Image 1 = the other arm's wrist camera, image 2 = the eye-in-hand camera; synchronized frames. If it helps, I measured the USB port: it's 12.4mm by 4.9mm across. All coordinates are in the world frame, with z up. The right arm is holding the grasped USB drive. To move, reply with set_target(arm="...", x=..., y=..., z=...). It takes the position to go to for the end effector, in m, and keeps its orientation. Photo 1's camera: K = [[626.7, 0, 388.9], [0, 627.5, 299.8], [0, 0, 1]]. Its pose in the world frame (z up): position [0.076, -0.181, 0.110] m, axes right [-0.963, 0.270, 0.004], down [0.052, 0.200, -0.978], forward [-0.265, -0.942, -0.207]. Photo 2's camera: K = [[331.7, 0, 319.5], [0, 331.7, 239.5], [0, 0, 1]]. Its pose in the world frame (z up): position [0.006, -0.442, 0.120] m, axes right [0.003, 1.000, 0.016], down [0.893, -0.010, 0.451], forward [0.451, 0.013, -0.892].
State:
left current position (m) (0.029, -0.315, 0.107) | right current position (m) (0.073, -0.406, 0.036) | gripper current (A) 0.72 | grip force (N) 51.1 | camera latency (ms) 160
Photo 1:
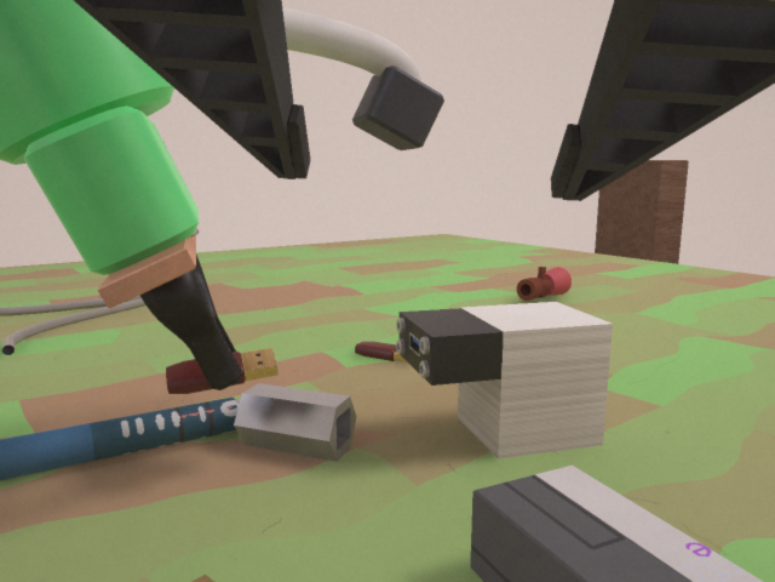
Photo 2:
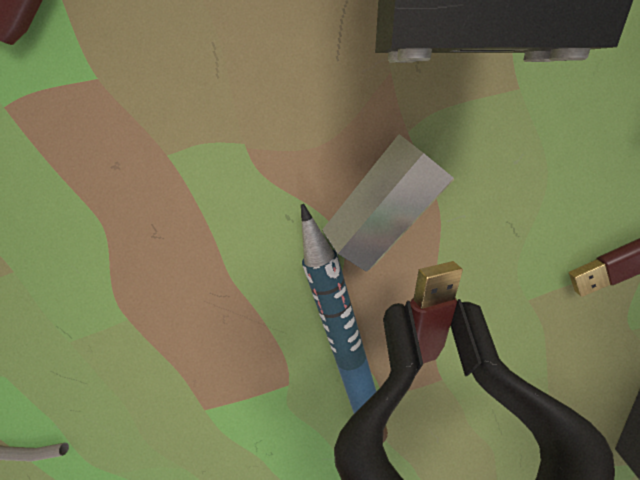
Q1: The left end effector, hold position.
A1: set_target(arm="left", x=0.029, y=-0.315, z=0.107)
